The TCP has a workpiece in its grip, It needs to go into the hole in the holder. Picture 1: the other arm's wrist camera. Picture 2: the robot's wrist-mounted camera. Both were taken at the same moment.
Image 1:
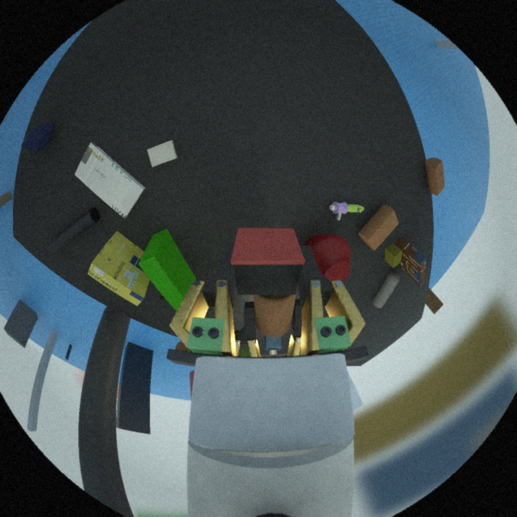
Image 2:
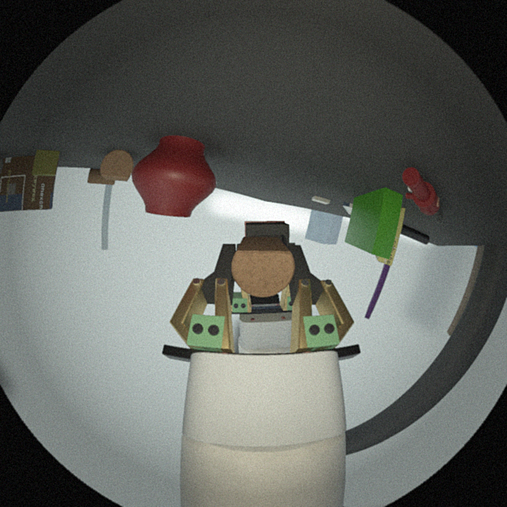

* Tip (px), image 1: (275, 283)
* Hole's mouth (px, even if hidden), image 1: (265, 276)
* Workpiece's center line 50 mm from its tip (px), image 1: (273, 317)
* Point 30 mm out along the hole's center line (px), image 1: (265, 300)
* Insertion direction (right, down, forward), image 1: [0.00, -0.81, -0.58]
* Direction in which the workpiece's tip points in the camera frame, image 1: [-0.04, -0.80, -0.60]
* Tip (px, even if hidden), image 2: (260, 248)
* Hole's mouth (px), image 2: (267, 246)
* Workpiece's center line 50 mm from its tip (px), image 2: (262, 263)
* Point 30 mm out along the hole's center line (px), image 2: (271, 253)
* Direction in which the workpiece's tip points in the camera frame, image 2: [0.01, -0.23, 0.97]
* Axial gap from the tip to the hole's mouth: 9 mm
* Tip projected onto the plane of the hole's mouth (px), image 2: (259, 246)
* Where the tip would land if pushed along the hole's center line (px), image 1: (275, 276)
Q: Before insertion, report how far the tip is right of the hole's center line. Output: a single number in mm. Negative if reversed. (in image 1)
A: 8
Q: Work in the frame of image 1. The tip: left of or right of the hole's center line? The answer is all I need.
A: Right
